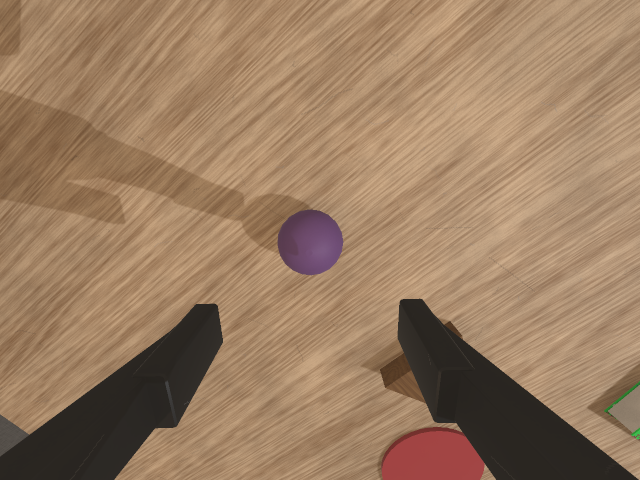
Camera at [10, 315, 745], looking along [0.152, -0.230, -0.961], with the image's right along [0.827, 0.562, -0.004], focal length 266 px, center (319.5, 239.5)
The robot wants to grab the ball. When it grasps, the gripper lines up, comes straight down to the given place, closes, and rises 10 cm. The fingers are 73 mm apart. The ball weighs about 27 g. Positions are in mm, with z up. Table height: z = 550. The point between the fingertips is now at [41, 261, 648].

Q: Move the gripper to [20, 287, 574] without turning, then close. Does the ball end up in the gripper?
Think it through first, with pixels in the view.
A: Open fingertips: [252, 212] and [366, 208]
Their height above the table: 24 mm
Way in: clear.
The fingers overlap it by 14 mm from their tips.
They meet a corner or a slope.
That's too steep for friction to hold.
Answer: No.

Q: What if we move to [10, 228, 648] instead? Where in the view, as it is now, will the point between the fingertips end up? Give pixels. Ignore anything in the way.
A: [205, 340]

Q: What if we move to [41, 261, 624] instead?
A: [311, 293]

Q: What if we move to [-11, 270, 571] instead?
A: [255, 204]

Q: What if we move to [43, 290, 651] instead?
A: [357, 272]

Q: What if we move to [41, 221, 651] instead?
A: [258, 391]

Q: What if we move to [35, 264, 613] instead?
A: [306, 273]

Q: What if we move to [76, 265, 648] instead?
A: [382, 355]

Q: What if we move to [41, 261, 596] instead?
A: [312, 271]
